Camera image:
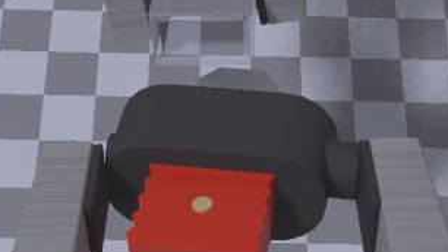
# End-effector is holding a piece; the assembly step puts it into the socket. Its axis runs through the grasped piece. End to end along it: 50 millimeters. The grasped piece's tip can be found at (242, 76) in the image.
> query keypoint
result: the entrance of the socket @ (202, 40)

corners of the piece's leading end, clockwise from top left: (220, 67), (264, 70), (264, 86), (220, 83)
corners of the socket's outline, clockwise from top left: (159, 23), (242, 22), (244, 57), (162, 58)
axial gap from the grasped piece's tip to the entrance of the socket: 11.3 mm
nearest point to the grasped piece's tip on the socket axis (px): (197, 73)
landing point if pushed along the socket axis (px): (244, 43)
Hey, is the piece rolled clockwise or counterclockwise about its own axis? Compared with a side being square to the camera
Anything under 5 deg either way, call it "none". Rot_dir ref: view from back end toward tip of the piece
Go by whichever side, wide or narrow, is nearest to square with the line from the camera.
counterclockwise
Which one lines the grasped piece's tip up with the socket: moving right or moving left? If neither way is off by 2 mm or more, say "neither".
left
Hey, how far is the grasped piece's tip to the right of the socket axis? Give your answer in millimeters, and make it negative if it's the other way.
8.2
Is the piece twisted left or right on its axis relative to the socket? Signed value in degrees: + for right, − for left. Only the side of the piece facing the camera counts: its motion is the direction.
1
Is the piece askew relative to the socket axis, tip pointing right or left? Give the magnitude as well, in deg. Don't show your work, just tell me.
6 deg right
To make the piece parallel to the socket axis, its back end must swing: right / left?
right
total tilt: 6 deg
